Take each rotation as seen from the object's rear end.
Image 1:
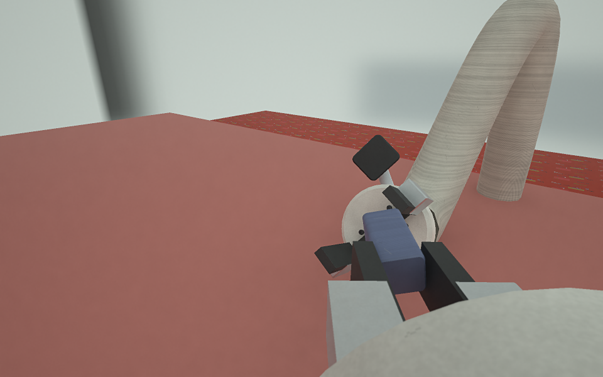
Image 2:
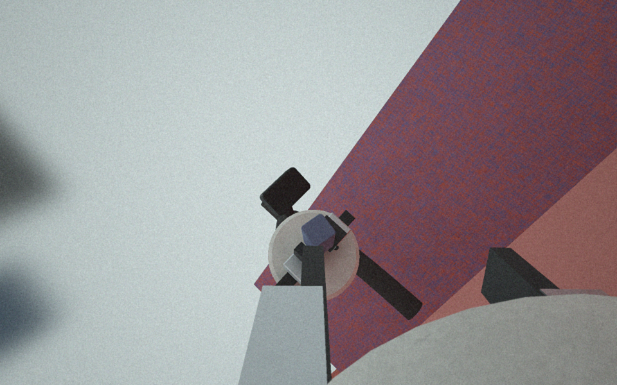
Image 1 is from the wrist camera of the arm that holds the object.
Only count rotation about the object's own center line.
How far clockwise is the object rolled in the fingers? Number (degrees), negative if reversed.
-11
